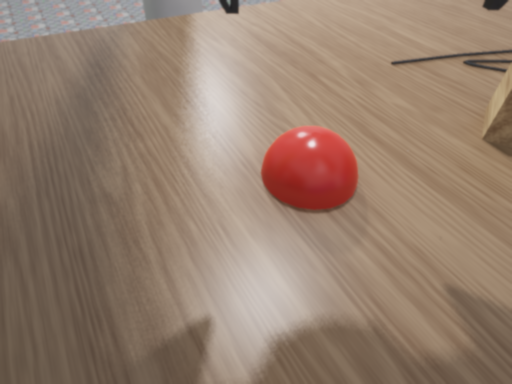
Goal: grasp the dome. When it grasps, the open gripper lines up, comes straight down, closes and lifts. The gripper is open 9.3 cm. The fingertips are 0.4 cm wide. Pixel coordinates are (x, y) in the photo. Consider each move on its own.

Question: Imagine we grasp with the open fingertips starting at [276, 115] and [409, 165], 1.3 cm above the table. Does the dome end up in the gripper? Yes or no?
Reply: No

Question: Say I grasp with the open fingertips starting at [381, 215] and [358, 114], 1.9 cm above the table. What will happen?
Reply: The fingers miss it, and close on air.

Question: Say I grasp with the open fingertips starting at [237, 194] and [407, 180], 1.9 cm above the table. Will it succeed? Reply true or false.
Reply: false

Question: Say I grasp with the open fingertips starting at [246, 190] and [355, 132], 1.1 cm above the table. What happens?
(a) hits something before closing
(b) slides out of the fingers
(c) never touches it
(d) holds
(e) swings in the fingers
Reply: d
